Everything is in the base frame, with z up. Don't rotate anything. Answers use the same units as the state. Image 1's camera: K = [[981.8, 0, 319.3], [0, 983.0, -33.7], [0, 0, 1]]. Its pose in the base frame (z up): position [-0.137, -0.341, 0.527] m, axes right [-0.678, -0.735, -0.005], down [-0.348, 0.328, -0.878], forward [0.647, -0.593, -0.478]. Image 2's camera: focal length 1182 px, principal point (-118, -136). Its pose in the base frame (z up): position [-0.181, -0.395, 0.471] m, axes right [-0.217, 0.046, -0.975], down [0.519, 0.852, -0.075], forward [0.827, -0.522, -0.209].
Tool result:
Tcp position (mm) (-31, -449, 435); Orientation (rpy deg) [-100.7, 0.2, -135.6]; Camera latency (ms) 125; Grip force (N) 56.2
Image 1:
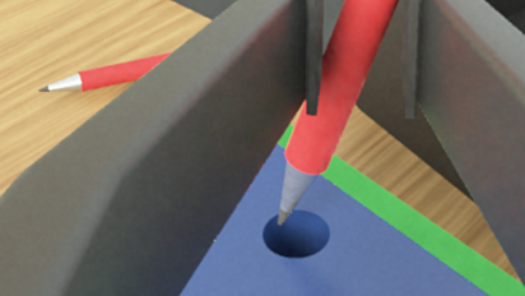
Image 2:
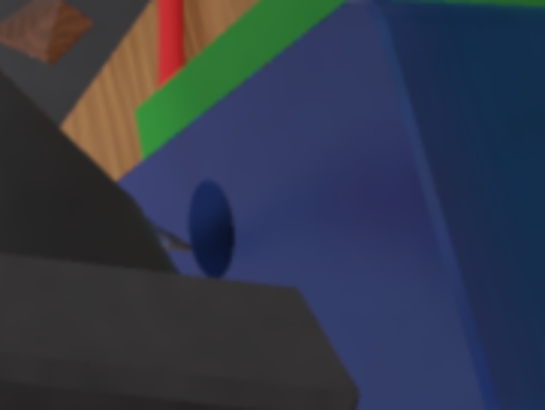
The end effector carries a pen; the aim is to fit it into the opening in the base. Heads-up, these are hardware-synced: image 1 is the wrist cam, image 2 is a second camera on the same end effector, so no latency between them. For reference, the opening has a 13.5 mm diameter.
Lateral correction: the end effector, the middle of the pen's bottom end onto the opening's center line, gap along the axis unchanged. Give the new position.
(-33, -451, 435)
